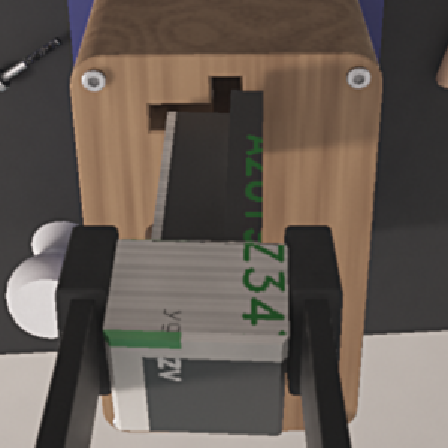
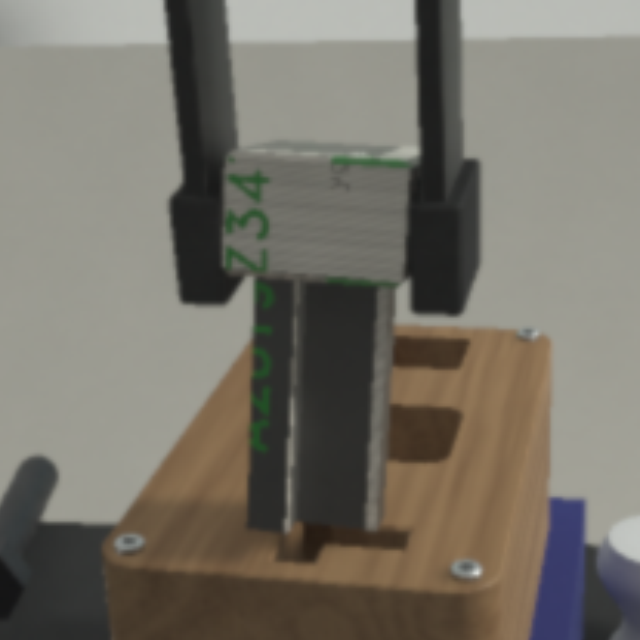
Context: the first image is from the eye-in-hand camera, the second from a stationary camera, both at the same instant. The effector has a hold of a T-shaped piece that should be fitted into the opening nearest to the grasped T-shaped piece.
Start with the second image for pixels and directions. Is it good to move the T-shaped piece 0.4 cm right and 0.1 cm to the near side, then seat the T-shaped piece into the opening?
Not yet. Tilt the T-shaped piece's back end 5° left and 10° to the near side, pivoting on its tip. Then make that move, and guide it straight in.
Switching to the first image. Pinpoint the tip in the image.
(215, 124)
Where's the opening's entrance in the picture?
(196, 118)
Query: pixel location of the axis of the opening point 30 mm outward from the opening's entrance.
(192, 204)
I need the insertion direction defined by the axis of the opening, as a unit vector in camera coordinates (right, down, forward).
[0.00, -0.43, 0.90]
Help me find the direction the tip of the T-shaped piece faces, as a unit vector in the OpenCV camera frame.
[0.04, -0.59, 0.81]
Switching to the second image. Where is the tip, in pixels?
(320, 517)
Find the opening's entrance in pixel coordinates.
(346, 534)
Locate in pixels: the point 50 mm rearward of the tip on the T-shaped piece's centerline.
(333, 222)
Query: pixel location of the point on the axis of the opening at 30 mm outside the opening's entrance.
(340, 370)
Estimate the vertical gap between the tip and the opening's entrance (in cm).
0.3 cm
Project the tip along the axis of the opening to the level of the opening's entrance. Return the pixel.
(321, 533)
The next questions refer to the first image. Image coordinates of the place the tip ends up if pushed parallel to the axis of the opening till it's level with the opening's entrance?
(215, 117)
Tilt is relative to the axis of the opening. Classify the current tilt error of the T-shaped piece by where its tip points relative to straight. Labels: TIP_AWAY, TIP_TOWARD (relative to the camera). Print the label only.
TIP_TOWARD
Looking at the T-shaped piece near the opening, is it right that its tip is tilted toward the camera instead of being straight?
Yes
